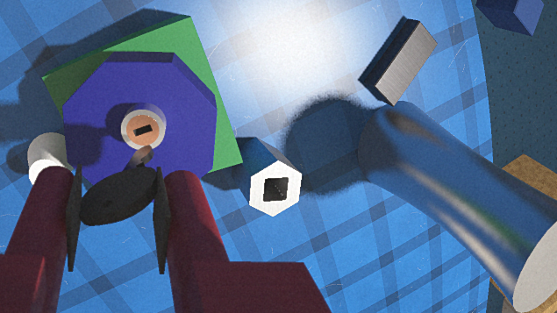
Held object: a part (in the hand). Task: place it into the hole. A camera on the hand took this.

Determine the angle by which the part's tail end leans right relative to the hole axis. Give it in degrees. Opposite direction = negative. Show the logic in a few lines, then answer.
Tip at (148, 148)
30 mm back along its center line: (120, 191)
If it were straight, that would be at (138, 187)
The difference has a component of 16.6 px left
At about 3.16 px/mm, that's 16.6 / 3.16 = 5.3 mm
Its tail end leans asin(5.3 / 30) = 10° that way, so its tip points right
Final answer: -10
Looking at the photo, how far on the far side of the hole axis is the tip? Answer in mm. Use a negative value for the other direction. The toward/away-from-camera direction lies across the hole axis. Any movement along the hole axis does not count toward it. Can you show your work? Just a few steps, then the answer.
Tip at (148, 148), hole at (142, 130)
Gap along the axis ≈ 10.1 mm
Pushed straight in, it lands at (150, 138)
Its miss has a component of 5.6 px farther from the camera
Scale that way ≈ 2.32 px/mm
Offset = 5.6 / 2.32 = 2.4 mm
Final answer: 2.4
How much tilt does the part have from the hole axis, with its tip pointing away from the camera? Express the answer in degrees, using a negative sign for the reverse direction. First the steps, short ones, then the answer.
If it were straight, the part would be seen about 25° from end-on
It's seen about 33° from end-on
Its tail end leans 33 - 25 = 8° farther from the camera, so its tip points closer to the camera
Final answer: -8
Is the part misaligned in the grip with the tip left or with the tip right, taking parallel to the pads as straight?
right
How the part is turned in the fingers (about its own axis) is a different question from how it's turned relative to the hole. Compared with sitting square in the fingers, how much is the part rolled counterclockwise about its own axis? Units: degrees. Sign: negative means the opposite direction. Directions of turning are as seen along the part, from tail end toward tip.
28
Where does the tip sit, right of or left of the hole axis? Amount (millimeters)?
right, 3.8 mm
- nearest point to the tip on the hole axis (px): (139, 140)
